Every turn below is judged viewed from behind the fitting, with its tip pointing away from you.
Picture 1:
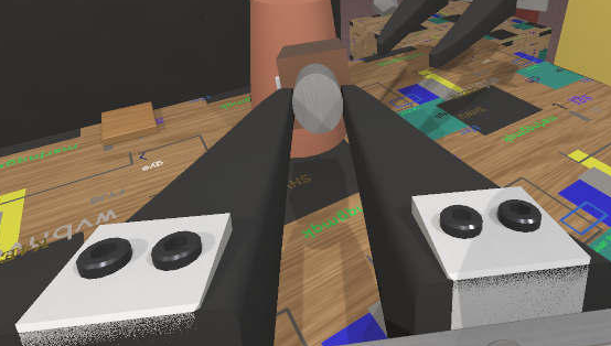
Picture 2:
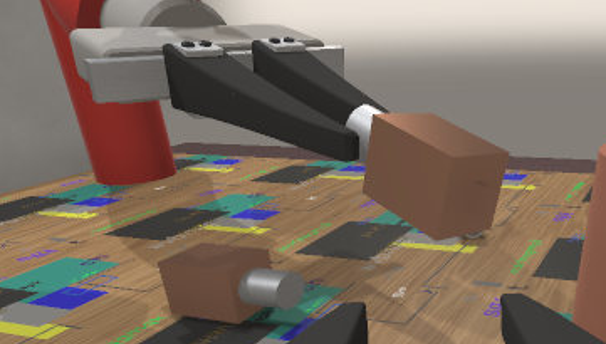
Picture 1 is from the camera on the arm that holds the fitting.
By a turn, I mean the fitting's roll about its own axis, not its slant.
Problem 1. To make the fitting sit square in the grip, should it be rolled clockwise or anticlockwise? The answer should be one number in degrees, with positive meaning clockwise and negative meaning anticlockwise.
6
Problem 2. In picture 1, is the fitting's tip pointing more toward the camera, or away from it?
Away
